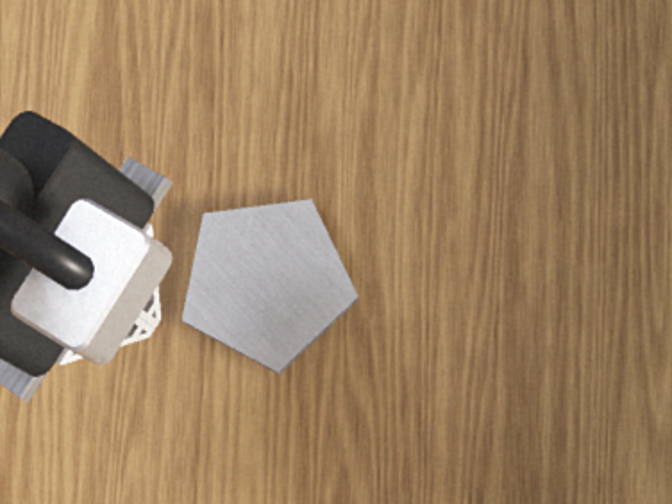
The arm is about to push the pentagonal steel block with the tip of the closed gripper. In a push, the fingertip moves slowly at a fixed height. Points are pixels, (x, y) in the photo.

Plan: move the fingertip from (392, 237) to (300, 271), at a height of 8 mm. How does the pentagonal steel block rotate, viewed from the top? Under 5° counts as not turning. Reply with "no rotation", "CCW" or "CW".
no rotation
